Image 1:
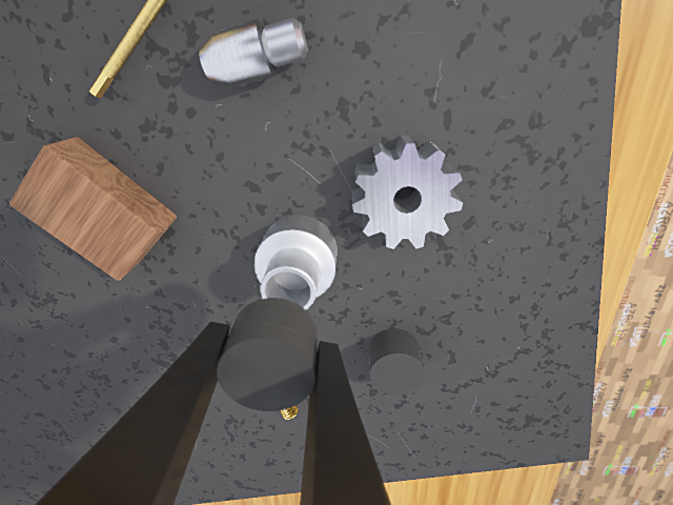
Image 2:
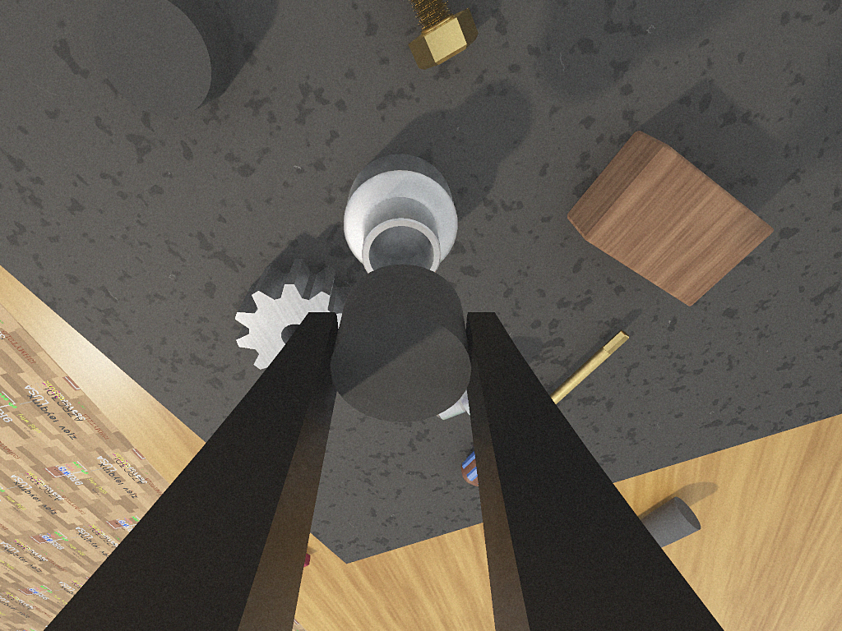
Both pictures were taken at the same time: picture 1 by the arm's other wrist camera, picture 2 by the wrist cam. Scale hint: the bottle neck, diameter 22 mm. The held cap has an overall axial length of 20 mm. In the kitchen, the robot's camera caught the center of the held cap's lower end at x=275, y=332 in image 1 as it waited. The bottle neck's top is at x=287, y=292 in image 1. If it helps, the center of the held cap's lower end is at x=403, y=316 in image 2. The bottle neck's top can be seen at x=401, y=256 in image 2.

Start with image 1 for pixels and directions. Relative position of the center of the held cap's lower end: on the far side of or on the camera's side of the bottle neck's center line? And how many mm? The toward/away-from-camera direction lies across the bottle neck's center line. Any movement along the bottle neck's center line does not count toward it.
Camera's side, 1.7 mm
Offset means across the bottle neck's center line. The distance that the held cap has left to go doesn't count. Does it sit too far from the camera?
No.
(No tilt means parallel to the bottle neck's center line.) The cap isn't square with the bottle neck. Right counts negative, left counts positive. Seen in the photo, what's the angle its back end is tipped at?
-2°
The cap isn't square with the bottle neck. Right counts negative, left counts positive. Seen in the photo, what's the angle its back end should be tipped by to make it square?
2°
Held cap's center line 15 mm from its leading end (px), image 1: x=268, y=365
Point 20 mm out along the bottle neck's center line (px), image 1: x=279, y=323
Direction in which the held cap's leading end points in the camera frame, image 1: [0.00, -0.45, 0.89]
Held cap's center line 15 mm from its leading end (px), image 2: x=401, y=358
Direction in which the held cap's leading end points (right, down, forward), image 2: [0.00, -0.57, 0.82]
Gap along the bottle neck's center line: 27.1 mm
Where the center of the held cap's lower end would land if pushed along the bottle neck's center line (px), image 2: x=402, y=261
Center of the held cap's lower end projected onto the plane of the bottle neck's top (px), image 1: x=288, y=288
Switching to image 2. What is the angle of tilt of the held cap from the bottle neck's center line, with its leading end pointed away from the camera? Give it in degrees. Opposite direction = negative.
0
